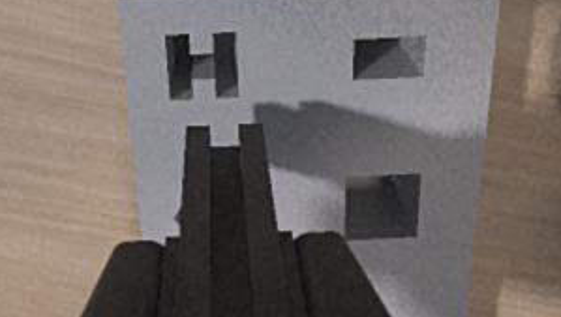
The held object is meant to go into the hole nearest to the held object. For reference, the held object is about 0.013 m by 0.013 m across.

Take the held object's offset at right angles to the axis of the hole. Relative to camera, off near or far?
Far
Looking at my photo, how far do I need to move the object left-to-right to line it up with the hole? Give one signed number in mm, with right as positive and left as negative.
-3.9 mm
